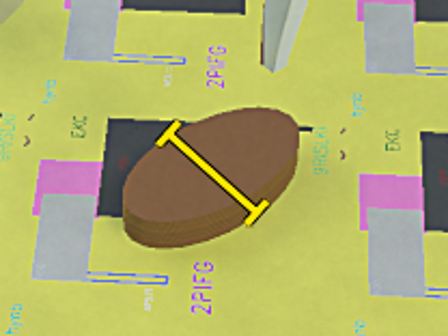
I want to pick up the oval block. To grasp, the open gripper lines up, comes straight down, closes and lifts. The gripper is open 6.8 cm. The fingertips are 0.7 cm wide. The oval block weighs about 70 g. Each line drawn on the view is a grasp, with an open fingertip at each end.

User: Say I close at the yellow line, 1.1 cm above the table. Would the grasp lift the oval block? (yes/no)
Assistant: yes
